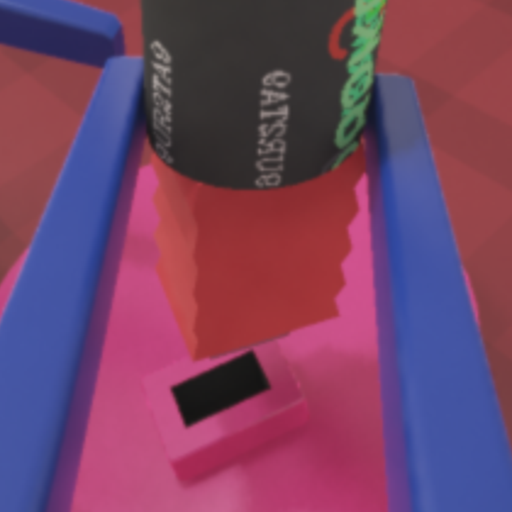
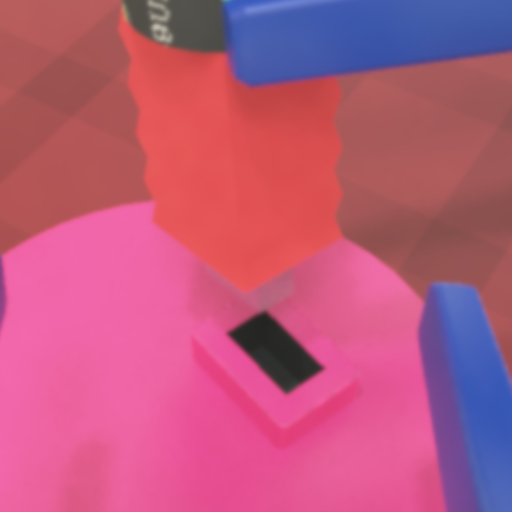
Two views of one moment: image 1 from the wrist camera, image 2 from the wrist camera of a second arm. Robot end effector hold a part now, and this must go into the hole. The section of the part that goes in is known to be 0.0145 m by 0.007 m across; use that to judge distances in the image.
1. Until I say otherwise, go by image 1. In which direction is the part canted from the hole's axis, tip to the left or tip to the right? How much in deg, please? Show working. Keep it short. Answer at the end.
Tip at (243, 332)
50 mm back along its center line: (257, 110)
If it were straight, that would be at (177, 123)
The difference has a component of 80.6 px to the right
At about 7.58 px/mm, that's 80.6 / 7.58 = 10.6 mm
Its upper end leans asin(10.6 / 50) = 12° that way, so its tip points to the left
=> Left, 12°

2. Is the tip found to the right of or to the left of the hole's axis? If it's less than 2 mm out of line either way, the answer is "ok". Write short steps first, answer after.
Tip at (243, 332), hole at (220, 387)
Gap along the axis ≈ 12.0 mm
Pushed straight in, it lands at (254, 368)
Its miss has a component of 38.7 px to the right
Scale that way ≈ 5.62 px/mm
Offset = 38.7 / 5.62 = 6.9 mm
=> Right

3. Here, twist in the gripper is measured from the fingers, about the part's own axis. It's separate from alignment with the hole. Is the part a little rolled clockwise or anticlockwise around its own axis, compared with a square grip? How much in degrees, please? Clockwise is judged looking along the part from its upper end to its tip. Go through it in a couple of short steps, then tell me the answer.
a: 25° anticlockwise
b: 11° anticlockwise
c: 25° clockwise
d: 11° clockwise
Across its tip, its midline runs from (204, 344) to (280, 320)
Square in the fingers, that would run from (202, 329) to (283, 335)
So it's rolled about 25° anticlockwise
=> a

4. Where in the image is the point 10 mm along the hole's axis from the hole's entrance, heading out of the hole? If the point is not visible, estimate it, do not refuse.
(209, 358)

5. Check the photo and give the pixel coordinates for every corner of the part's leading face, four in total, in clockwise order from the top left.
(198, 328), (272, 306), (287, 336), (211, 360)

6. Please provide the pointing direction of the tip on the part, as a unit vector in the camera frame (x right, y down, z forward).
[-0.05, 0.74, 0.67]

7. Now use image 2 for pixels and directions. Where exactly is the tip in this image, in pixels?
(249, 283)

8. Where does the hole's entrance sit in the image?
(275, 350)

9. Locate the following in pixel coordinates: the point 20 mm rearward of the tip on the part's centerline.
(240, 183)

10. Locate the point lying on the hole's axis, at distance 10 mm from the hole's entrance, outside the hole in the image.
(278, 315)

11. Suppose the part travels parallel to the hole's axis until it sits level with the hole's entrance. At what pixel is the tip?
(247, 327)
